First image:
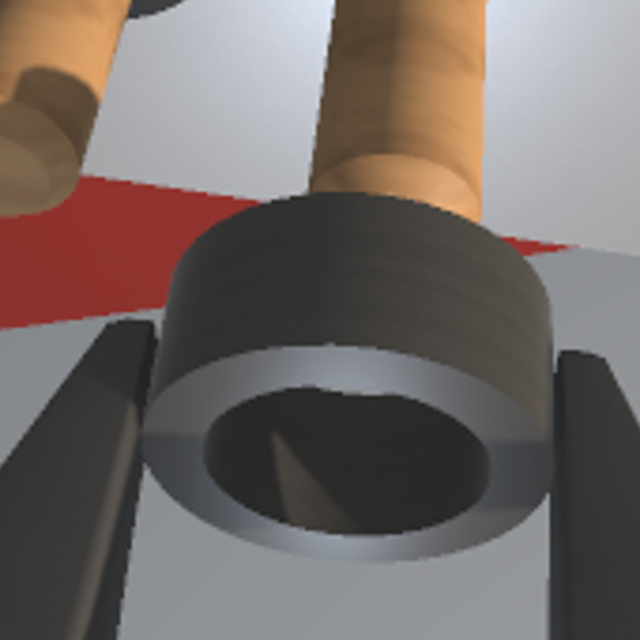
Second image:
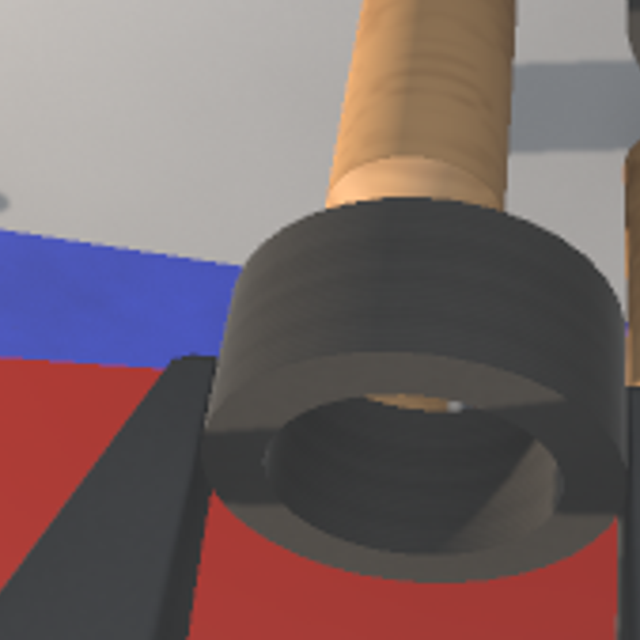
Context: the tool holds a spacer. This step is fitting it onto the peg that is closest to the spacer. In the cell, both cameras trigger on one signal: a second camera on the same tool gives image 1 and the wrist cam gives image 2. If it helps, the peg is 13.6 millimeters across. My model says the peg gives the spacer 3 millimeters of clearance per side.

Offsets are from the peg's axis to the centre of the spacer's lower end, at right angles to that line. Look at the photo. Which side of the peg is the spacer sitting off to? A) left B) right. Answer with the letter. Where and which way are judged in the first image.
A
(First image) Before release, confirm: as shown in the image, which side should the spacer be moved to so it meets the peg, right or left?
Right
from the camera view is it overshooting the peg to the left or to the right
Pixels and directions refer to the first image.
to the left
